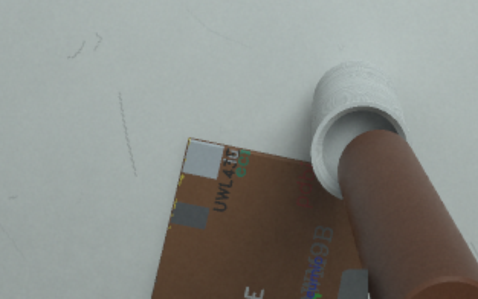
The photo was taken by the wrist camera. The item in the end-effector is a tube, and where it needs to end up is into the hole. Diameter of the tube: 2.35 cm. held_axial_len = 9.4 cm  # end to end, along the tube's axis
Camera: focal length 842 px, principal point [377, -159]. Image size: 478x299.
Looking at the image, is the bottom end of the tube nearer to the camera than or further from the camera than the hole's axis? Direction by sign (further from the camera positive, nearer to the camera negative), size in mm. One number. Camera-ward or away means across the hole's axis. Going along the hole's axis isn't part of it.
2.0

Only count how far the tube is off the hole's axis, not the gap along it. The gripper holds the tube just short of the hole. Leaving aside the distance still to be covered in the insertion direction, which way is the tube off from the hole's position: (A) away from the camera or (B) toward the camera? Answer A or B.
A

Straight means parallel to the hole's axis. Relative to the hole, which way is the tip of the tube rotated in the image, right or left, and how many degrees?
Left, 5 degrees

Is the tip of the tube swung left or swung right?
It's swung left.

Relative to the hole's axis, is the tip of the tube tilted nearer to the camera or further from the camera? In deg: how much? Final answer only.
further, 2 degrees

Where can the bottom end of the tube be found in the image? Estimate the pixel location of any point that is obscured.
[377, 170]

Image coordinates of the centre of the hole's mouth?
[362, 152]

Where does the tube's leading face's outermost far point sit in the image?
[383, 210]

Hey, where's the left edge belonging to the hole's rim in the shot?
[322, 159]

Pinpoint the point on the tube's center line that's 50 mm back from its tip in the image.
[407, 242]

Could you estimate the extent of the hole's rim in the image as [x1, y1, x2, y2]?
[322, 112, 401, 192]

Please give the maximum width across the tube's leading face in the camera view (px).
83 px

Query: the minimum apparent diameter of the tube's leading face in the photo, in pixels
78 px

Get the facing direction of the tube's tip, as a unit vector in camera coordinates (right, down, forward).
[-0.14, 0.05, 0.99]

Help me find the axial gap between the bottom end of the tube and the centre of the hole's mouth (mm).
10.7 mm

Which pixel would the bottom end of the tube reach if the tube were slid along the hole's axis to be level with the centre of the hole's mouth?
[374, 156]

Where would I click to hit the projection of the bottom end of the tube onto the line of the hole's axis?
[363, 165]
